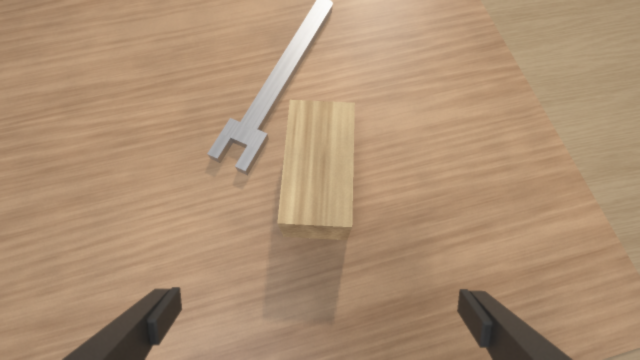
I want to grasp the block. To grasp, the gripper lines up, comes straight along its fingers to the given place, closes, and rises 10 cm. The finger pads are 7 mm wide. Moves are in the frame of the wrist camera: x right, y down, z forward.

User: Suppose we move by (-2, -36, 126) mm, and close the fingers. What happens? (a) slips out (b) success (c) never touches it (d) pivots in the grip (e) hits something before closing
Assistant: b
